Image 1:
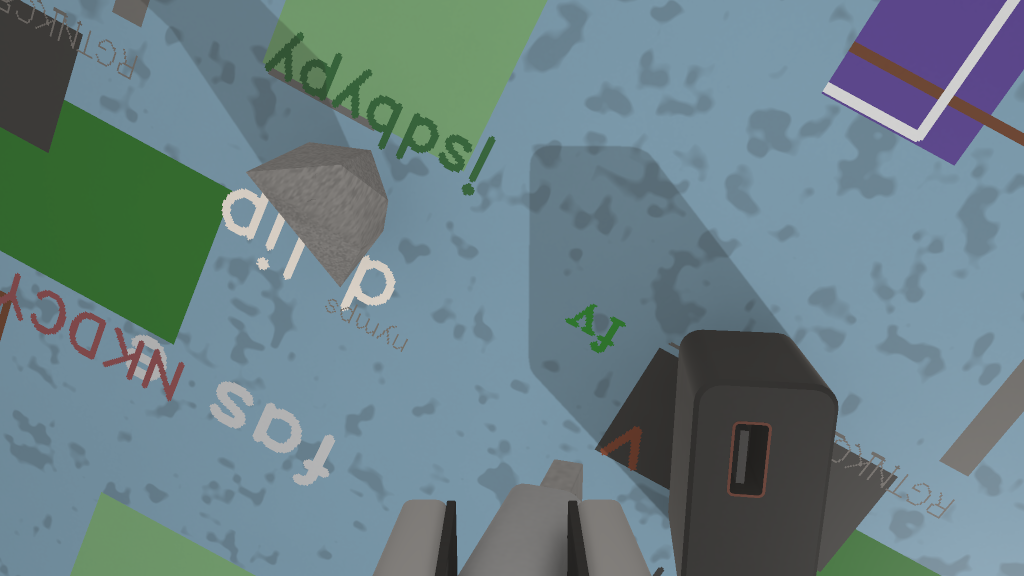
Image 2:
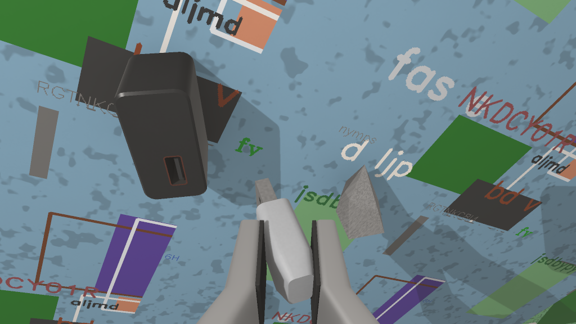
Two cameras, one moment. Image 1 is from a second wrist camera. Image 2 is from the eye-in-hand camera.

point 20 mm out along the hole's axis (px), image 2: x=170, y=214
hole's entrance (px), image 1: x=748, y=460
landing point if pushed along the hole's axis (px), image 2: x=258, y=162
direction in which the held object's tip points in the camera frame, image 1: [0.32, -0.24, 0.92]
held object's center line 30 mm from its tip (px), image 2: x=292, y=267
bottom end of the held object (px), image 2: x=262, y=192
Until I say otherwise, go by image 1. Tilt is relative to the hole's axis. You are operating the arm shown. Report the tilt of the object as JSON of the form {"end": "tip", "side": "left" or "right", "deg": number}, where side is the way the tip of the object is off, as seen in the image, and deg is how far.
{"end": "tip", "side": "right", "deg": 10}
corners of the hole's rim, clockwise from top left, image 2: x=164, y=157, x=180, y=156, x=186, y=183, x=171, y=184
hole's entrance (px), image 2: x=175, y=171
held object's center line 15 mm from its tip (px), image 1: x=539, y=557
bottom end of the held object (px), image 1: x=567, y=496
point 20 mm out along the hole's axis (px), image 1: x=777, y=532
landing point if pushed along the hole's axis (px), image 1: x=572, y=449
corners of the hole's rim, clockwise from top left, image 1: x=735, y=423, x=769, y=425, x=761, y=495, x=729, y=493
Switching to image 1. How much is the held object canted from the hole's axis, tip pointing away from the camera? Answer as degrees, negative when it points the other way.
+2
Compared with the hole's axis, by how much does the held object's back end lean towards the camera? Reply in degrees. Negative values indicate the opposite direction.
+2
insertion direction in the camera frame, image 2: [-0.14, -0.65, 0.75]
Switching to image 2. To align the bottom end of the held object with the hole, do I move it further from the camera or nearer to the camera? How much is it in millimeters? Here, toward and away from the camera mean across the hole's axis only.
further, 3.6 mm
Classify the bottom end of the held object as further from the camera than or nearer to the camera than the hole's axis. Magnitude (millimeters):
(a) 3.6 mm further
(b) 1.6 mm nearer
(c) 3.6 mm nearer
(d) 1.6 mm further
c
